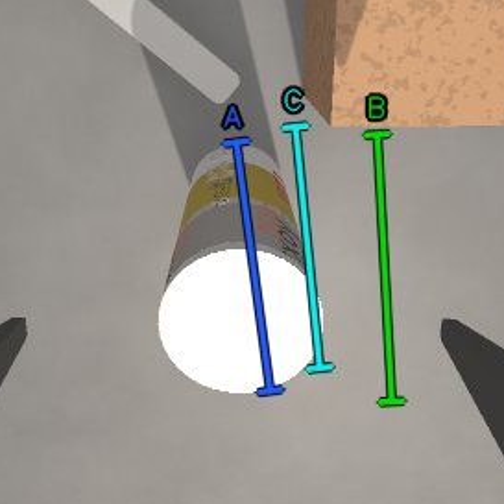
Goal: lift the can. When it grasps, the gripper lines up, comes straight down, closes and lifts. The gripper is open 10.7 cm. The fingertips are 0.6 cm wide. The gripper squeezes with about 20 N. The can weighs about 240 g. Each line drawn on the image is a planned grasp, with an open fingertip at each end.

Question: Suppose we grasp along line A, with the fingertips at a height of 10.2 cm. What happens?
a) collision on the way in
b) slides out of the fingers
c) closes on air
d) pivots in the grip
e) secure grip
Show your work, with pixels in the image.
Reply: Open fingertips: (236, 142) and (270, 390)
Way in: clear.
The fingers overlap it by 3.2 cm from their tips.
Width at the pads: 5.2 cm
Once gripped, the pads press on it head-on.
Weight: about 240 g
Center of mass: (238, 235), 0.6 cm horizontally from the middle of where it's gripped
The pads can hold that.
Answer: e
